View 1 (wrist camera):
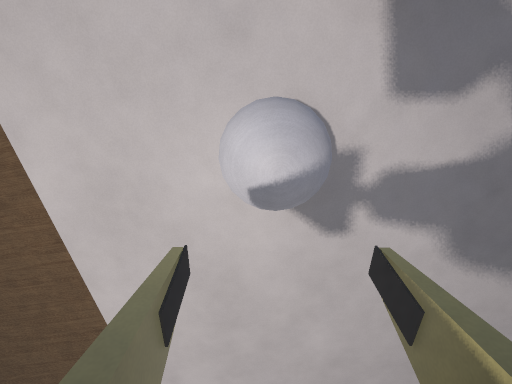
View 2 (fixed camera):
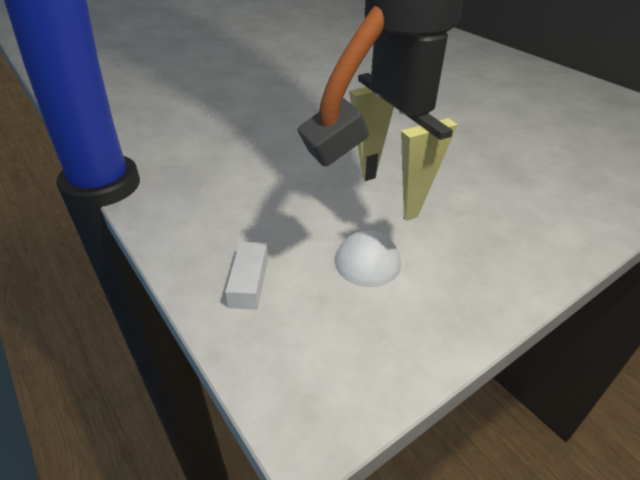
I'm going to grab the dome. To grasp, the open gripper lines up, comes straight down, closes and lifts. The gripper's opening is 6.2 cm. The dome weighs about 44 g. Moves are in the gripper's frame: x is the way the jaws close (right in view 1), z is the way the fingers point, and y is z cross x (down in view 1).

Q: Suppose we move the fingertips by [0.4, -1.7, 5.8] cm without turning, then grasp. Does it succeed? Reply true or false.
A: false
